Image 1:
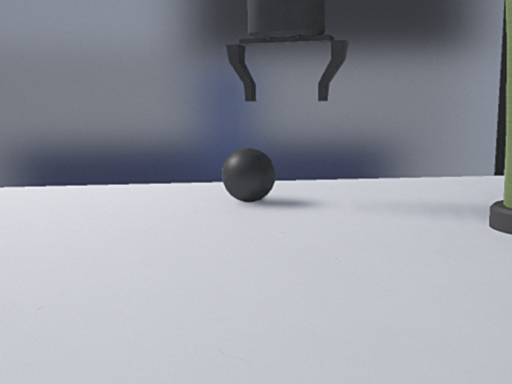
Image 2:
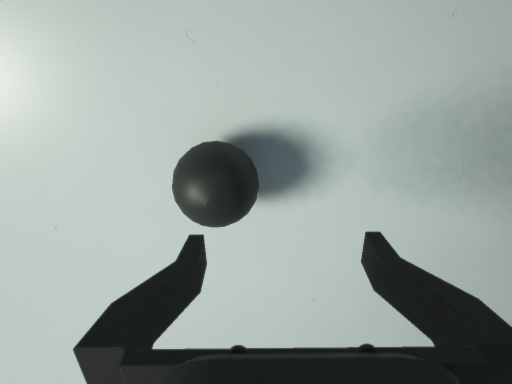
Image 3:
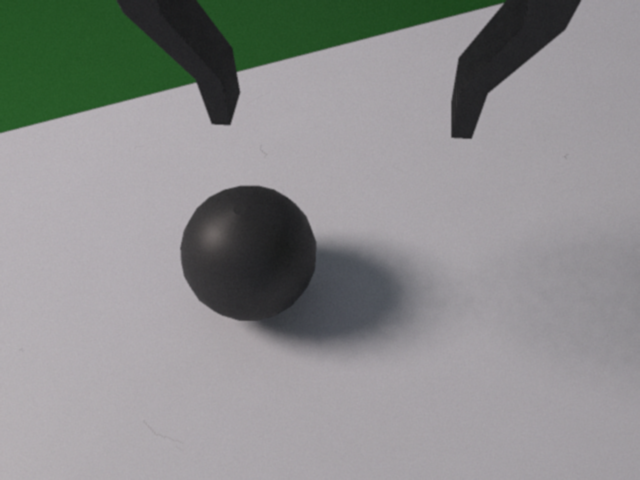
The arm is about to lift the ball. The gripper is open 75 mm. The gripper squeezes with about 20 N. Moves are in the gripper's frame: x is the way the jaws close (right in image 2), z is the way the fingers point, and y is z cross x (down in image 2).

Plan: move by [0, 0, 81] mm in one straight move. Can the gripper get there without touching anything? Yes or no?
No
